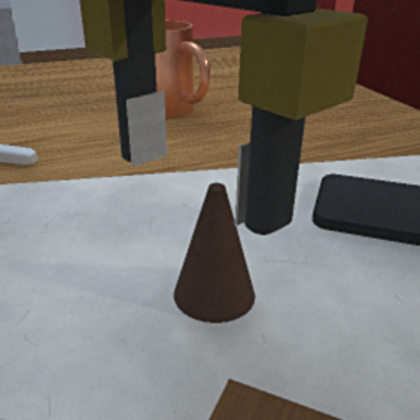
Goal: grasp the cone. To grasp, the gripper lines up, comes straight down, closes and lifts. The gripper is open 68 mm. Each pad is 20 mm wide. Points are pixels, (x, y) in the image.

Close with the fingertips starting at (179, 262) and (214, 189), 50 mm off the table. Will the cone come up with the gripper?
Yes.
